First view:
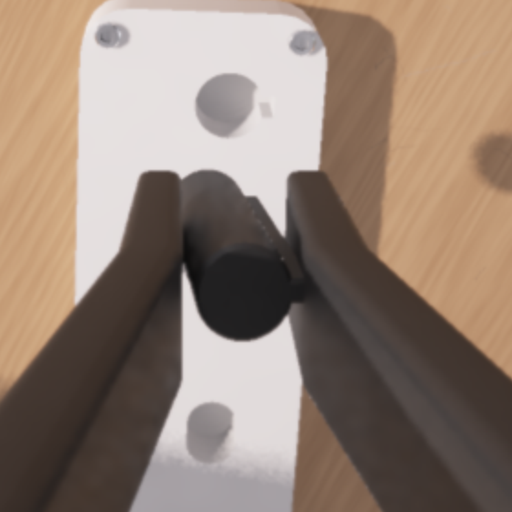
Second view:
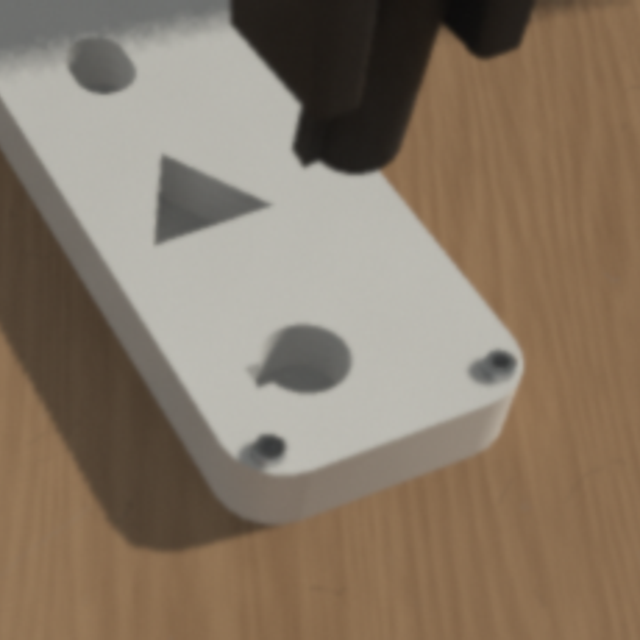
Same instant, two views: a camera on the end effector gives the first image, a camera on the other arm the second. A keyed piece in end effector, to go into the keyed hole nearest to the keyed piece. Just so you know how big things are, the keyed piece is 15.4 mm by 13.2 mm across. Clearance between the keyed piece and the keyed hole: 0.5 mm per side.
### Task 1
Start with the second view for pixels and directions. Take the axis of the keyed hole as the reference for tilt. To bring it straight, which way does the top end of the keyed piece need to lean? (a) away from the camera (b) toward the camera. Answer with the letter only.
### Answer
a
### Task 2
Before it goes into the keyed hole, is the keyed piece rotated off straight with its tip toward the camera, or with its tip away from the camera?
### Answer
It's rotated with its tip away from the camera.
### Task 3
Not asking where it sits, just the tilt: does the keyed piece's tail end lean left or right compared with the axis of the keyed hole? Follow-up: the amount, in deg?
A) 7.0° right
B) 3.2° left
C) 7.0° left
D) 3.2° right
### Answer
D
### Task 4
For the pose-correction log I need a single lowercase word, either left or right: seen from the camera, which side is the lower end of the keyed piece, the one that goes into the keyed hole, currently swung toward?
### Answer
left
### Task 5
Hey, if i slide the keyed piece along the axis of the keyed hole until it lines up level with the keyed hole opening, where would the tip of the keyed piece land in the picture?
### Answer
[318, 320]
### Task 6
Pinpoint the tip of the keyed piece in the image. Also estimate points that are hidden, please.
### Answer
[353, 137]
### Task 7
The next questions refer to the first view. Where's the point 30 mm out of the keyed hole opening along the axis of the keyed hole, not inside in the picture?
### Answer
[239, 165]
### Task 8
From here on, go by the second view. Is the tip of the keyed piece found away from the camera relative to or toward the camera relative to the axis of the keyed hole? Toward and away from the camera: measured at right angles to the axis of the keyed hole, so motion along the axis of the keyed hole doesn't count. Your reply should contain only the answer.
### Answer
away
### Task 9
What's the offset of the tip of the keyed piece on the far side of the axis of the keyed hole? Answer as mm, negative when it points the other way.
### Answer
8.2
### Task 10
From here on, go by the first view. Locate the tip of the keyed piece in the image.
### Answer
[206, 205]
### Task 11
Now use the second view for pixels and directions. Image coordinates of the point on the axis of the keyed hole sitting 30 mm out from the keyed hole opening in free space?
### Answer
[335, 199]
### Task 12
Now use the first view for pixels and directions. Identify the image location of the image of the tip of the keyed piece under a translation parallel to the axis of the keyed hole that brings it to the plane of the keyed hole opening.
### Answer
[200, 132]
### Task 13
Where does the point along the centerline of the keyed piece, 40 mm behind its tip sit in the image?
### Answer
[240, 285]
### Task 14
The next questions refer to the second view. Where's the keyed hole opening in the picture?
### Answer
[305, 358]
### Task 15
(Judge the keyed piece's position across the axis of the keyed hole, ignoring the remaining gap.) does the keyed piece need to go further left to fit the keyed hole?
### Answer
yes
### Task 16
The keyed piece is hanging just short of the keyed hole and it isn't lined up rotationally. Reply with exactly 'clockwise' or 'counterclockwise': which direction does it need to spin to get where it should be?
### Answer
clockwise
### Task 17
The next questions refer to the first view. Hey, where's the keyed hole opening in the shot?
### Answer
[229, 105]
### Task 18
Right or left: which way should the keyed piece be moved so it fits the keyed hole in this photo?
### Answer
right
